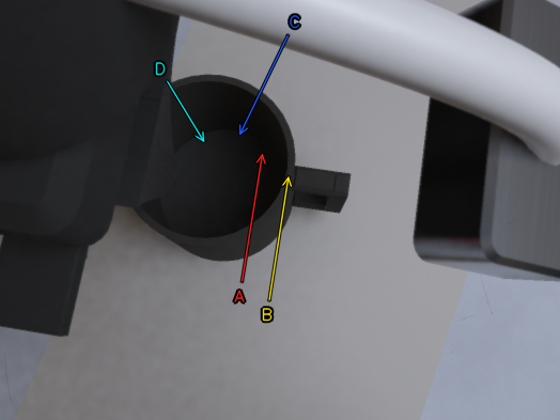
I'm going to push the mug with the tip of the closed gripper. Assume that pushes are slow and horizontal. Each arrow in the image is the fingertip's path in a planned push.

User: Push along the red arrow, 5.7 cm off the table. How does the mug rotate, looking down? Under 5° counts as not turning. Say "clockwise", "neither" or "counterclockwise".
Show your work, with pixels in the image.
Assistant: The push goes from [241, 281] to [262, 154].
In the image, it goes mostly up.
The center of mass is at [229, 181]. Projected to the push's height, it's at [224, 171].
The push's line passes right of the center of mass.
Pushing up, right of the center of mass, turns it counterclockwise.
Answer: counterclockwise
